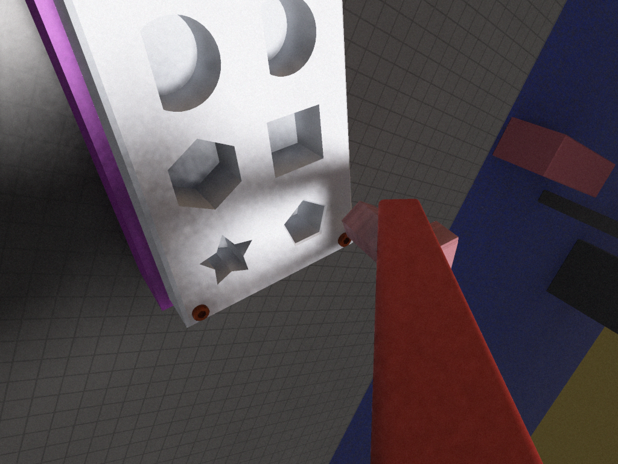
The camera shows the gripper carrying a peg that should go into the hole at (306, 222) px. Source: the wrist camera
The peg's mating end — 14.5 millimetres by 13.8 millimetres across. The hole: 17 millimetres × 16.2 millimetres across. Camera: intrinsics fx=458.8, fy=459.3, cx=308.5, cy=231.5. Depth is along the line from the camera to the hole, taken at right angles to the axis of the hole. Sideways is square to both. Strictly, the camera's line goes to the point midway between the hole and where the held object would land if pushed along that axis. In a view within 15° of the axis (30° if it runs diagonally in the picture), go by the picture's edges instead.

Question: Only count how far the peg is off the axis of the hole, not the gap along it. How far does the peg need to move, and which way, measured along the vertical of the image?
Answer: 12 mm toward the bottom
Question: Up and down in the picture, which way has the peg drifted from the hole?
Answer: Up
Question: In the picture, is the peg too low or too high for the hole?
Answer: It's too high in the picture.
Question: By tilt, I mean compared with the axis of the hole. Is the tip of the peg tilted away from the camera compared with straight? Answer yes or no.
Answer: no
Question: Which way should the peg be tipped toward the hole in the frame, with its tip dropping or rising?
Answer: dropping
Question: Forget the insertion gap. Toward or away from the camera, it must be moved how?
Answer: Toward the camera
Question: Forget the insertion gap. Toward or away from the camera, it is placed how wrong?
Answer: Too far away from the camera
